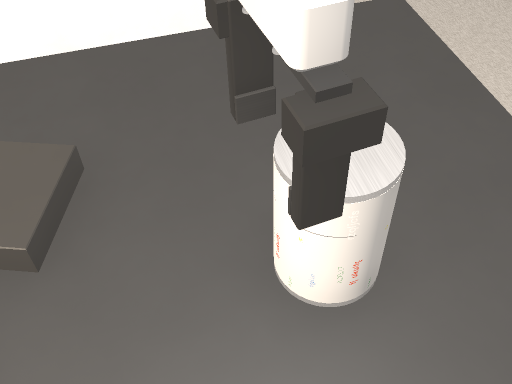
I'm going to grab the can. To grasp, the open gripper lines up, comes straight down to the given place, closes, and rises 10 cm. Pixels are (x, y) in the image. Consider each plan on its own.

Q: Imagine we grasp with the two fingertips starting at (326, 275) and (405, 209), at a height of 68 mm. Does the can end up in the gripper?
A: No.

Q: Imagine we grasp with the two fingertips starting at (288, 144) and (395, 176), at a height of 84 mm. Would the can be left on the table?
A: Yes
